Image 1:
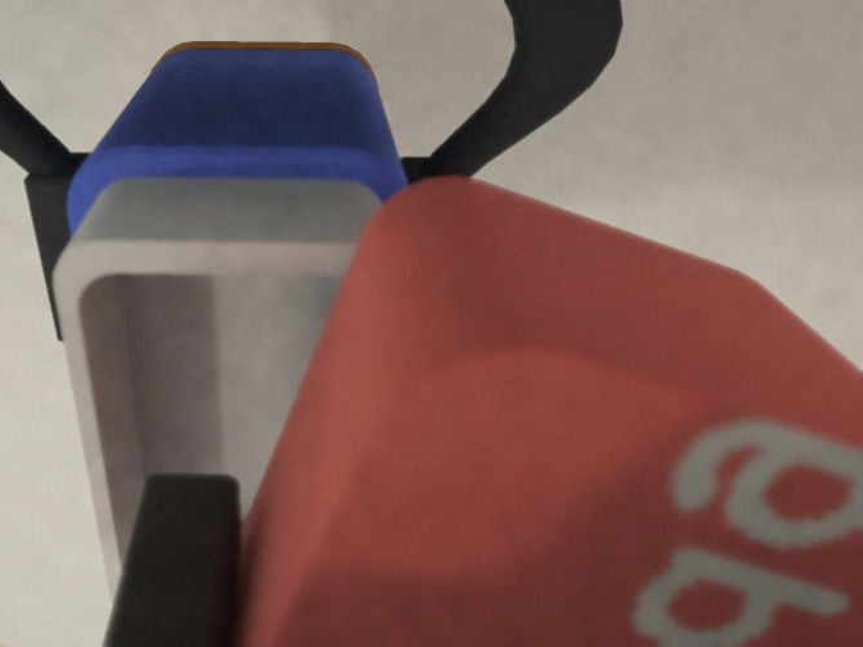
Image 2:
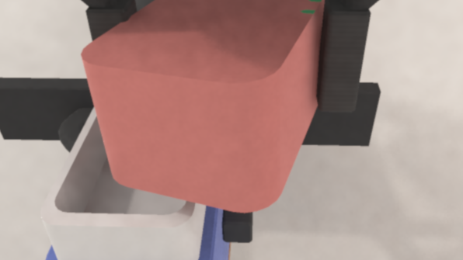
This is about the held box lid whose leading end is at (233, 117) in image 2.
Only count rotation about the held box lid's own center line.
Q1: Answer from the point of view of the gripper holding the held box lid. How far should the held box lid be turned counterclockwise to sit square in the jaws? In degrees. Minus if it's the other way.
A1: 18
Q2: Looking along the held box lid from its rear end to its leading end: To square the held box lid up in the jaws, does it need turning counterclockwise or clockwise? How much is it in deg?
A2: Counterclockwise, 18 degrees
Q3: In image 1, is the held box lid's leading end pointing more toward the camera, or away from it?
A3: Away
